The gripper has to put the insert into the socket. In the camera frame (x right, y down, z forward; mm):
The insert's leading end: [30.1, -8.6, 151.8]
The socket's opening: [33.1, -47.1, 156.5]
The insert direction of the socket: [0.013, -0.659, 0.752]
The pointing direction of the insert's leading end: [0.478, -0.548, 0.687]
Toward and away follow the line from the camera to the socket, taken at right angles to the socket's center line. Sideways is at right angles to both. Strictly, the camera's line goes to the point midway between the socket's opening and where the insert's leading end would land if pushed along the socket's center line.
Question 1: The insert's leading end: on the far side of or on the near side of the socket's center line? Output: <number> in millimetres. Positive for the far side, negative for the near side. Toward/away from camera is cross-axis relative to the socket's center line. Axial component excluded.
23

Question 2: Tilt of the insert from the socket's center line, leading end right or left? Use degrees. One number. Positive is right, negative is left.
25

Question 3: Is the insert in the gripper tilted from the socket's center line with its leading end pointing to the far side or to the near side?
Far side

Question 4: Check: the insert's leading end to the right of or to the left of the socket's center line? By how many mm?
Left, 11 mm
